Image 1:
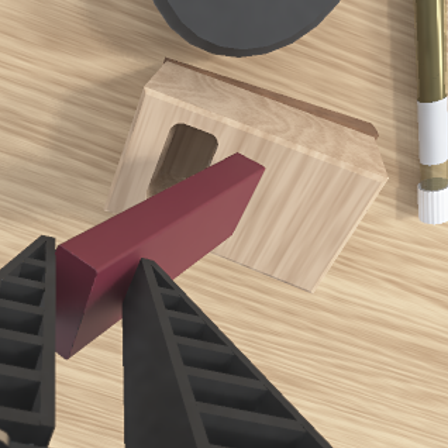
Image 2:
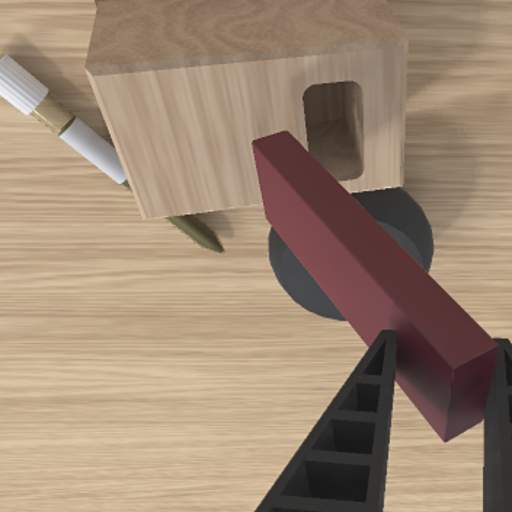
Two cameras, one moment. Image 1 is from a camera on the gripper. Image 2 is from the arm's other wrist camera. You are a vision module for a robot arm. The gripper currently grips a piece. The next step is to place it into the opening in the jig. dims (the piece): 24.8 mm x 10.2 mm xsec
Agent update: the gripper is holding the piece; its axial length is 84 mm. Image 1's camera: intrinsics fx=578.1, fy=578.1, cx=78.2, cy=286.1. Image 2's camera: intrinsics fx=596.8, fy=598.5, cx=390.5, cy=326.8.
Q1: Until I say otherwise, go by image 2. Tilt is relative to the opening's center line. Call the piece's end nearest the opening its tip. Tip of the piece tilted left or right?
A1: Left

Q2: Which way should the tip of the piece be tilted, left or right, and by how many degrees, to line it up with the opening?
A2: Right, 19.6 degrees

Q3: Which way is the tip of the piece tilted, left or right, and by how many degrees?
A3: Left, 19.6 degrees

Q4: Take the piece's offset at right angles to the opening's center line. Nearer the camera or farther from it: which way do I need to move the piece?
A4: Nearer the camera.

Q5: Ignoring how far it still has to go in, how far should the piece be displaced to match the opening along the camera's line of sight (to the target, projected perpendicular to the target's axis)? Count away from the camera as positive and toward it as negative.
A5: -1.7 mm

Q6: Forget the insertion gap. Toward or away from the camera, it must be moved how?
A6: Toward the camera

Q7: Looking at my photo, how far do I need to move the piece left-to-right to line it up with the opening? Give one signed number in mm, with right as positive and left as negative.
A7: +18.3 mm
